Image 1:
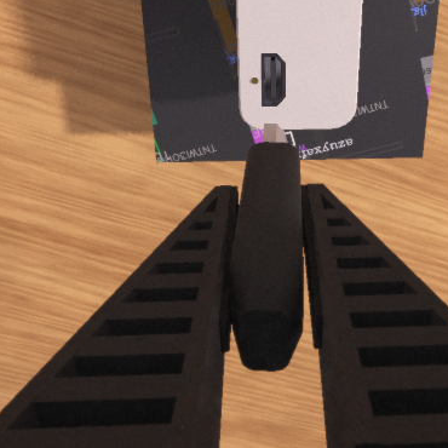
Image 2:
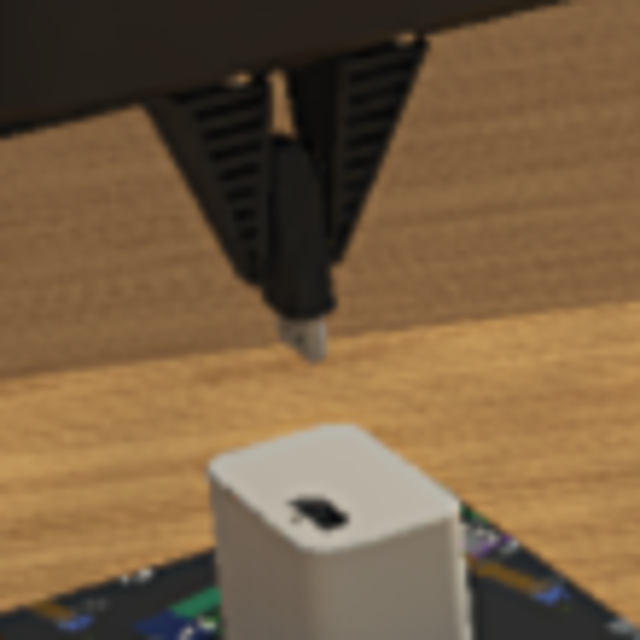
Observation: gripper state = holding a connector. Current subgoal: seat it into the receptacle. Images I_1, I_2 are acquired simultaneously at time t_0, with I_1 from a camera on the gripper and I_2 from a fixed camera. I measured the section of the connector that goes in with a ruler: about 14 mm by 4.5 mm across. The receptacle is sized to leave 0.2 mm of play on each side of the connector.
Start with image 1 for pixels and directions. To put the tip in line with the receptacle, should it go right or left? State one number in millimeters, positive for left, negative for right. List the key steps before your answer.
Tip at (275, 151), receptacle at (273, 80)
Gap along the axis ≈ 34.2 mm
Pushed straight in, it lands at (272, 84)
Its miss has a component of 1.1 px left
Scale that way ≈ 3.5 px/mm
Offset = 1.1 / 3.5 = 0.3 mm
So: -0.3
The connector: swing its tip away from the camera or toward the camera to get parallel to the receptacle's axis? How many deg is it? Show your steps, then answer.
If it were straight, the connector would be seen about 33° from end-on
It's seen about 33° from end-on
Its tail end leans 33 - 33 = 0°
So: 0°
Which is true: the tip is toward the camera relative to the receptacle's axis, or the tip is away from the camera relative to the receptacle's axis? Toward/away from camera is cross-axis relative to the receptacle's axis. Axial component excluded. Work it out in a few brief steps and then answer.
Image 1: tip at (275, 151), receptacle at (273, 80)
Image 2: tip at (306, 350), receptacle at (321, 512)
Let g be the gap along the axis, d the offset away from image 1's camera, and s the offset to the right in image 1
s ≈ -0.3 mm
In image 1 it looks 15.3 mm out along the axis: 0.42 g + 0.91 d = 15.3
In image 2 it looks 30.4 mm out along the axis: 0.91 g - 0.38 d + 0.18 s = 30.4
Solving: g = 33.9 mm, d = 1.1 mm
So: Away
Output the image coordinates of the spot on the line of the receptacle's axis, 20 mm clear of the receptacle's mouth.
(275, 114)
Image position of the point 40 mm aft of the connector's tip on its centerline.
(265, 321)
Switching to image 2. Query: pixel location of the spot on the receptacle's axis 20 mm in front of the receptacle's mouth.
(311, 416)
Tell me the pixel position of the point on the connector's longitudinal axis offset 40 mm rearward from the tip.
(276, 154)
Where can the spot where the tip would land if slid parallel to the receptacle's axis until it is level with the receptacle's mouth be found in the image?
(322, 515)
